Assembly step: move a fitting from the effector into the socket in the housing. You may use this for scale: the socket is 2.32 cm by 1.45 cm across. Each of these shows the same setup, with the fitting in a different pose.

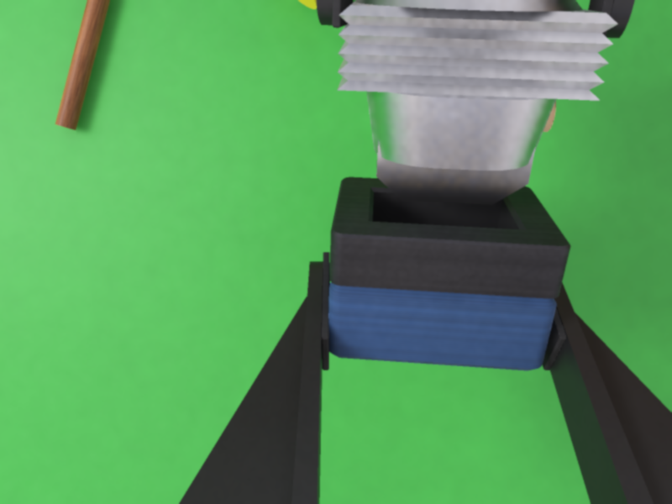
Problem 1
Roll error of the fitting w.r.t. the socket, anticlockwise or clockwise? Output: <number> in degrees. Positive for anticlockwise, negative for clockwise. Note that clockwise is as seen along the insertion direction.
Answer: 0.0
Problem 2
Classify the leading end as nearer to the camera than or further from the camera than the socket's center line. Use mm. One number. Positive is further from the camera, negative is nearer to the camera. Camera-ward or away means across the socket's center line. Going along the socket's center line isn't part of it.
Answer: -0.1
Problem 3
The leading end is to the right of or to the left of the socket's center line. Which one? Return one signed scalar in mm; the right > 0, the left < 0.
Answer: 0.0
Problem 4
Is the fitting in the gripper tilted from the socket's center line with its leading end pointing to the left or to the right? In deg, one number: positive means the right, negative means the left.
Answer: +0.1
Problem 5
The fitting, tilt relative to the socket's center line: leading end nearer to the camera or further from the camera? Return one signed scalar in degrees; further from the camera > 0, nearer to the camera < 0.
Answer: 0.0

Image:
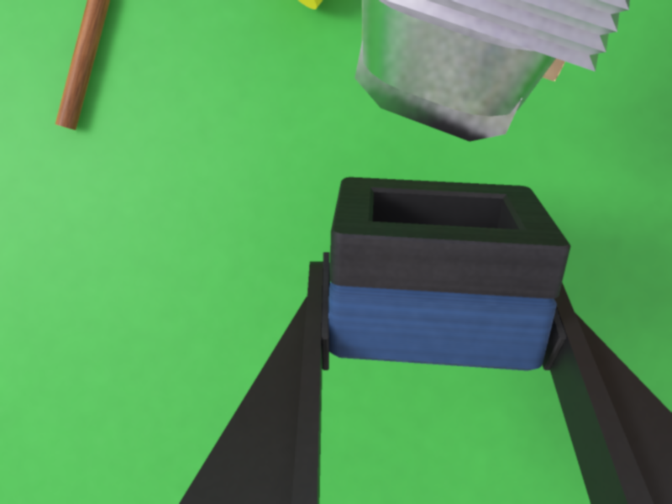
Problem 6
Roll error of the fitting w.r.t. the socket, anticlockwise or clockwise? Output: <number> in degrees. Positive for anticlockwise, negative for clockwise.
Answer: -17.0
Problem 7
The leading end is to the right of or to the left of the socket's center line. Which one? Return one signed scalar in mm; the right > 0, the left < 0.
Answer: -3.2
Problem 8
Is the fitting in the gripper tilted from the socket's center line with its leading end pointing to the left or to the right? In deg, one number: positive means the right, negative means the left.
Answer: -11.6
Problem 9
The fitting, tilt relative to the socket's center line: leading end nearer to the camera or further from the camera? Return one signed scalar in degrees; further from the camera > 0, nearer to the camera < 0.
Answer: +17.8

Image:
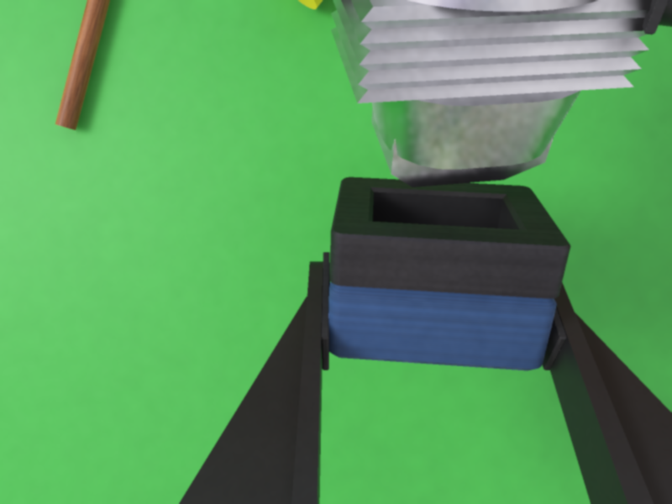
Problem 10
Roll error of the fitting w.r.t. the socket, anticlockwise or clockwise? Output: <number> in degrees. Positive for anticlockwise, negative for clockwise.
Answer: +13.3
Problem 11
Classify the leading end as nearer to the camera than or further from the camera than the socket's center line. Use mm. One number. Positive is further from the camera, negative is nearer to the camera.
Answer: -3.1
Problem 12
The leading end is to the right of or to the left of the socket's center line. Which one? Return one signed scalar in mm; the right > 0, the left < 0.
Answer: +0.4
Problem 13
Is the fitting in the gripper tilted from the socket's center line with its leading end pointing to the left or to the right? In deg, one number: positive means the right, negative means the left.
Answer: -3.0
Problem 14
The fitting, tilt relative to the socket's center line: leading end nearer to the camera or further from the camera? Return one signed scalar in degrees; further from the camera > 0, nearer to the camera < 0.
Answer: +16.6

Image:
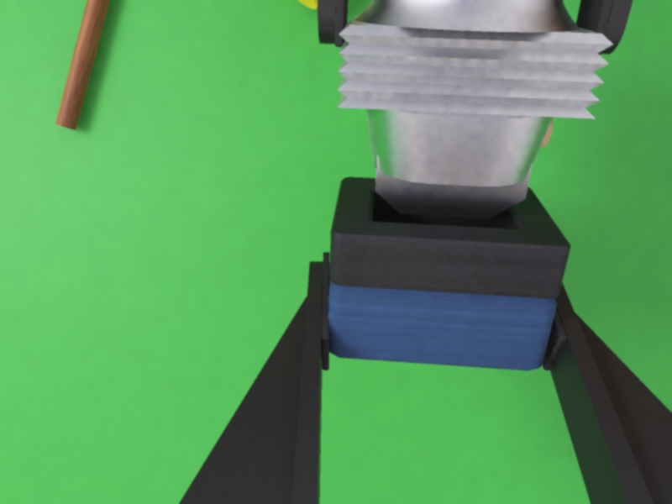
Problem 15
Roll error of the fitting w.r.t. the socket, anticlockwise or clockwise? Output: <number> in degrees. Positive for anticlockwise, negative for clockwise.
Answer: 0.0
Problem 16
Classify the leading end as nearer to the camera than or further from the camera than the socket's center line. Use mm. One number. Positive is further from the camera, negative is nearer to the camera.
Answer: 0.0
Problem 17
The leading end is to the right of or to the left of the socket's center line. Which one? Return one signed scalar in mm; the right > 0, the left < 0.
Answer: 0.0
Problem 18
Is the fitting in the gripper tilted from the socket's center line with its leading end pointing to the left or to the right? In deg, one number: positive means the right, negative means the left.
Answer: 0.0
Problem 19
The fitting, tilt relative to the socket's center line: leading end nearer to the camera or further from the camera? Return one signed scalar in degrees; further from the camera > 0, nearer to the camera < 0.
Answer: 0.0

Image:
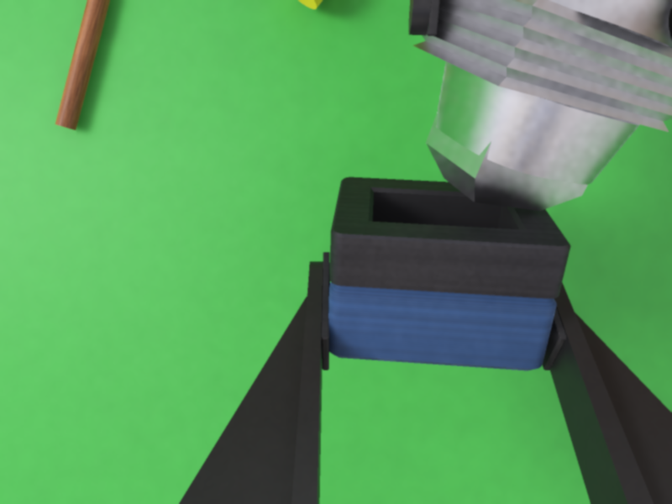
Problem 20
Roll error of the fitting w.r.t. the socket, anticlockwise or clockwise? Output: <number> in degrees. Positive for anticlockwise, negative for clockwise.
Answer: +27.5
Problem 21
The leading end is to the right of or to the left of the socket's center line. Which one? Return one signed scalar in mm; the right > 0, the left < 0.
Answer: +7.8
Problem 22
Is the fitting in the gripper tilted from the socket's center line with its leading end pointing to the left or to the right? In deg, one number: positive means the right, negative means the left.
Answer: -14.8

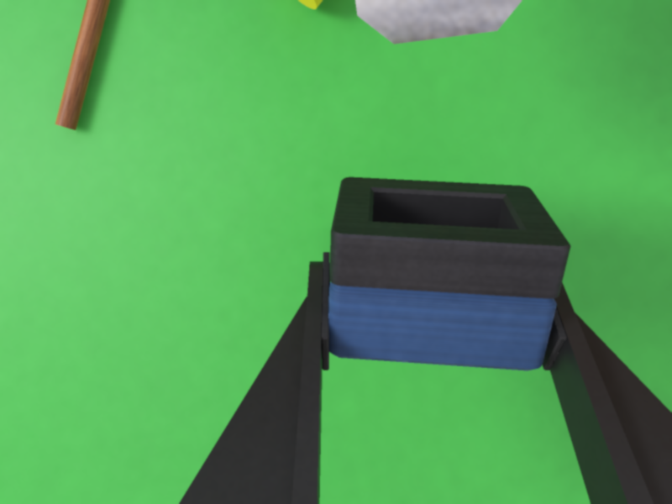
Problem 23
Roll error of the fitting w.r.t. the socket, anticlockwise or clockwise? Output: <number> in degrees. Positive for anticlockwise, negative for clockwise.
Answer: -10.9
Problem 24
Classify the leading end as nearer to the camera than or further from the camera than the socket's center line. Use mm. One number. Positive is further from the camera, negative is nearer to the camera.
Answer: +0.2
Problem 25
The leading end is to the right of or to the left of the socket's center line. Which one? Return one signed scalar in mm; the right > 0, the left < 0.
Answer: -2.3
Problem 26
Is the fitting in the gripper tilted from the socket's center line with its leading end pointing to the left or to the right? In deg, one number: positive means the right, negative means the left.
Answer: +10.0

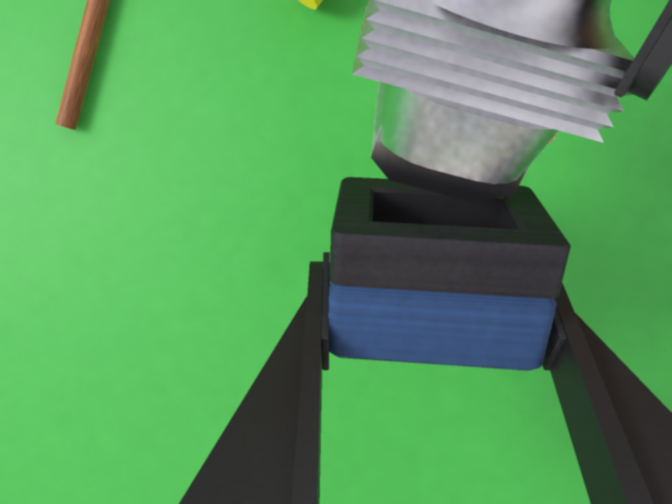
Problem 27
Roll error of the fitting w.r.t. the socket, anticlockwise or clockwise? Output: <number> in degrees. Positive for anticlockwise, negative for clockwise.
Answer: +0.3
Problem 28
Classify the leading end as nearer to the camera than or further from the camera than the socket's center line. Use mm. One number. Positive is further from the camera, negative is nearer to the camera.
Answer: +1.2
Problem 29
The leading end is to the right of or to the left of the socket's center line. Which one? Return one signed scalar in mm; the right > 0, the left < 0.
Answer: -2.4
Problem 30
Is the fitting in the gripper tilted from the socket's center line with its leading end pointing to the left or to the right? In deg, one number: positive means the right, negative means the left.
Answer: -14.4
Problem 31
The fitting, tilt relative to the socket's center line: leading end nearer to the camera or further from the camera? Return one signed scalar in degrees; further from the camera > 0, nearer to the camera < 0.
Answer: +11.8

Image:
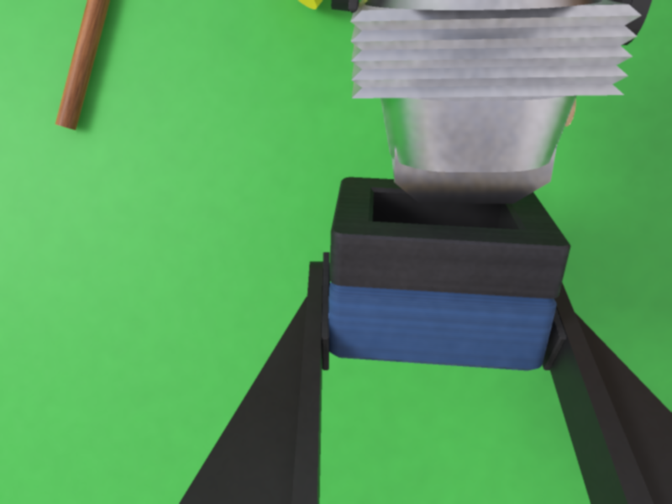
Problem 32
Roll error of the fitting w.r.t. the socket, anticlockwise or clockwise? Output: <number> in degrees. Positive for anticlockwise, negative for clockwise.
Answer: +1.2
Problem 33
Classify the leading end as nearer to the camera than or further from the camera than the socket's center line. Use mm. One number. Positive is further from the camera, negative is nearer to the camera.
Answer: -1.3
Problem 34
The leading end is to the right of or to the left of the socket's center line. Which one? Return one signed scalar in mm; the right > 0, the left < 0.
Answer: +3.0
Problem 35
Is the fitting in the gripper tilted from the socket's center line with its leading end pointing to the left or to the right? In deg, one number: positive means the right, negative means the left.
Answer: +2.5
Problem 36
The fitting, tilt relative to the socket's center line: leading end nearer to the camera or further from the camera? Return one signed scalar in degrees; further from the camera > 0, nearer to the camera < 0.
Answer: +2.4
